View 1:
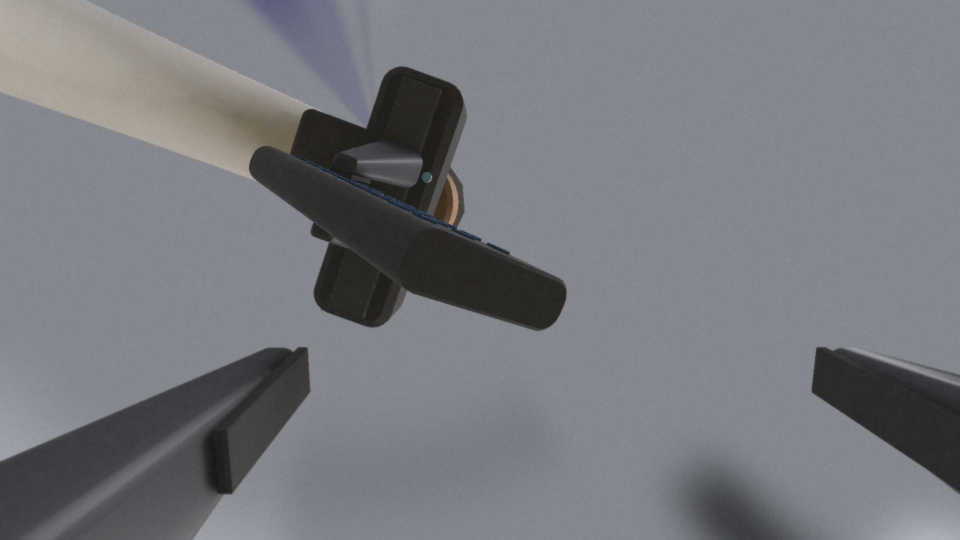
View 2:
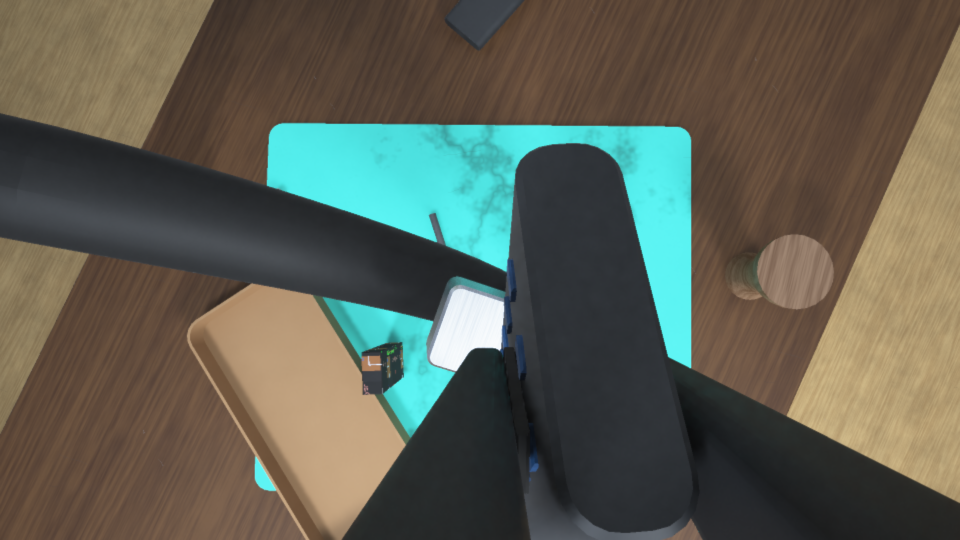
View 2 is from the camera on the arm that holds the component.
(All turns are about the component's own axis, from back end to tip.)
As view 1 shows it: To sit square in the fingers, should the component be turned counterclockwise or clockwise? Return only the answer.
counterclockwise
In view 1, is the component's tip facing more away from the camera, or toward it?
toward
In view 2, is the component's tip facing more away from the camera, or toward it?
away
